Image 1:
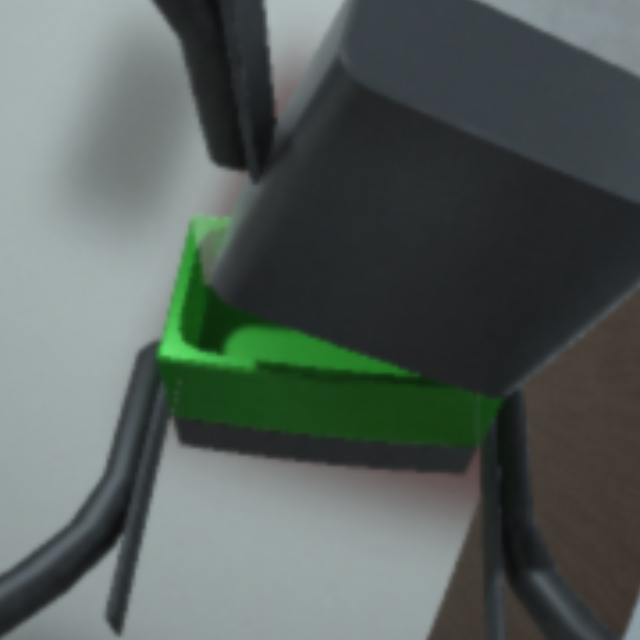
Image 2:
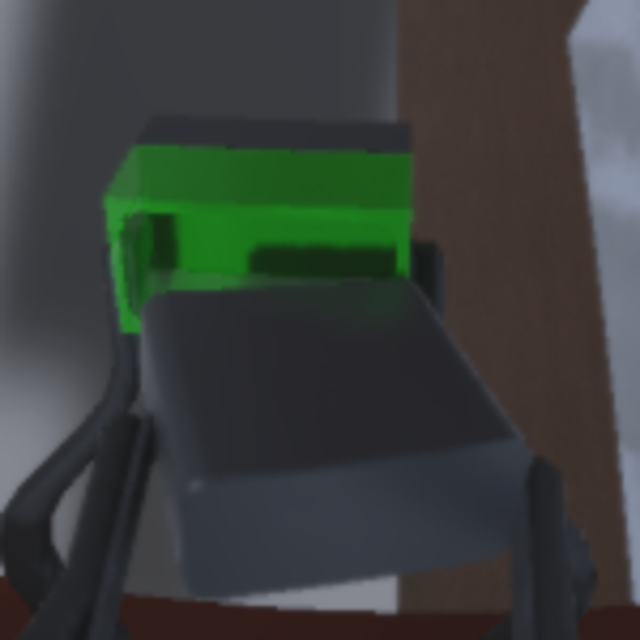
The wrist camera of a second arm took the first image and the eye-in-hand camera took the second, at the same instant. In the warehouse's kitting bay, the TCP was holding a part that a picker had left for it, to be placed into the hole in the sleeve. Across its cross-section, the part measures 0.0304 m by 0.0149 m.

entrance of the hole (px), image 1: (337, 302)
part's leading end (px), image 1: (375, 292)
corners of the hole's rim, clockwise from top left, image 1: (201, 223), (486, 253), (490, 380), (172, 347)
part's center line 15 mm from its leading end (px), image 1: (451, 203)
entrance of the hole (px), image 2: (257, 278)
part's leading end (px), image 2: (281, 342)
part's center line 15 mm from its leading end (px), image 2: (317, 427)
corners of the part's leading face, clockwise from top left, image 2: (139, 290), (421, 274), (408, 384), (141, 405)
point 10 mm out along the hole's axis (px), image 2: (244, 328)
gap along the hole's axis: 8 mm
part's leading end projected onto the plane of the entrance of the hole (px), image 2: (289, 303)
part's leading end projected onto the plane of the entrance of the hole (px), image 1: (369, 332)

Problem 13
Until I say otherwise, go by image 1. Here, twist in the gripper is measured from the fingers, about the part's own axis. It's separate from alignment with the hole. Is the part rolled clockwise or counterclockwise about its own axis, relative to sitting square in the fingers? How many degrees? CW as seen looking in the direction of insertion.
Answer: 1° counterclockwise

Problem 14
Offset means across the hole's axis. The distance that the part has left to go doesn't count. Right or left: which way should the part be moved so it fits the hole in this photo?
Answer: left

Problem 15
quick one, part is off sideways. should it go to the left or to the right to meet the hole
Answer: to the left

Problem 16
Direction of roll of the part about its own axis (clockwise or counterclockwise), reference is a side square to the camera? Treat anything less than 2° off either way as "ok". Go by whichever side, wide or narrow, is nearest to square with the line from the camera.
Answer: counterclockwise

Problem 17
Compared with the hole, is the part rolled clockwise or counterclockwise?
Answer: clockwise

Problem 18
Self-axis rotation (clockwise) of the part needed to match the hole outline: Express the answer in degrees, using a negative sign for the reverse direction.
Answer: -6

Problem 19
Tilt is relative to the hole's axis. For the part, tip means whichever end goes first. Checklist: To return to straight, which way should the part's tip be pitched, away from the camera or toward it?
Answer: The tip should be pitched 2° away from the camera.

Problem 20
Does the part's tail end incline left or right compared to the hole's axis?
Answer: right

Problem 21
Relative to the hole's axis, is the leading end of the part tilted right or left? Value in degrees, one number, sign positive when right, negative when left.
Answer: -19

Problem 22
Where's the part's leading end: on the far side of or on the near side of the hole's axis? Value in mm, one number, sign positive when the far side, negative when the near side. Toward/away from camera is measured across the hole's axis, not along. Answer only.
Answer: -3

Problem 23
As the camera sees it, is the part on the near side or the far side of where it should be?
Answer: the near side

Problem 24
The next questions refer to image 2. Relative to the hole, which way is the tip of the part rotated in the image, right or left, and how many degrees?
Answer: Left, 19 degrees

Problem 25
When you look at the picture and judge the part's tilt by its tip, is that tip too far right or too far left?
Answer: The tip is too far left.

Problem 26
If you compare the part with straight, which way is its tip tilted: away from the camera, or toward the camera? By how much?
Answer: Away from the camera, 6 degrees

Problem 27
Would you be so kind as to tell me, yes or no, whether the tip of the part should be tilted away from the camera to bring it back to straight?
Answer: No
